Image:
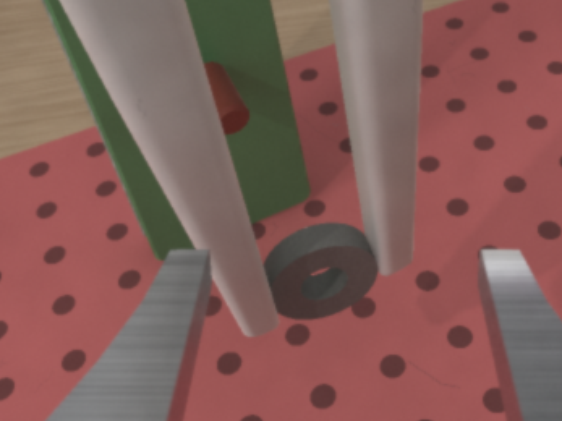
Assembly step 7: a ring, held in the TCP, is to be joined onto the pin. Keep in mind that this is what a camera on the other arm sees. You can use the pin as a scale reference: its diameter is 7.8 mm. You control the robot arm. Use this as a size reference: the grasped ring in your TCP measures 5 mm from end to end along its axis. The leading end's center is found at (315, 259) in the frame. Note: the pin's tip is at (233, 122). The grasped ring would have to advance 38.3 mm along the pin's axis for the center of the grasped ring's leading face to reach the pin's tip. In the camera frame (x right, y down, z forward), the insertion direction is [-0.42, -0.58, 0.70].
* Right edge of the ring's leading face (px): (366, 237)
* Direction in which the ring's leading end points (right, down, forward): [-0.30, -0.62, 0.73]
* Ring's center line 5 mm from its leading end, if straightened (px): (327, 280)
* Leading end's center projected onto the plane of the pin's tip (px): (241, 124)

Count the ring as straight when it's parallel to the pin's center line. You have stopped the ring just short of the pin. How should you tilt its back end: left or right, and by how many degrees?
Right, 7.7°

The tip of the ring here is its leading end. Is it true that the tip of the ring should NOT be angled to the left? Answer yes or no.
no

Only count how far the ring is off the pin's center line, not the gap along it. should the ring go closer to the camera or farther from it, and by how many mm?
closer to the camera, 1.6 mm

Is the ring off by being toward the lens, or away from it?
Away from the lens, 1.6 mm.
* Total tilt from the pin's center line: 7.8 degrees
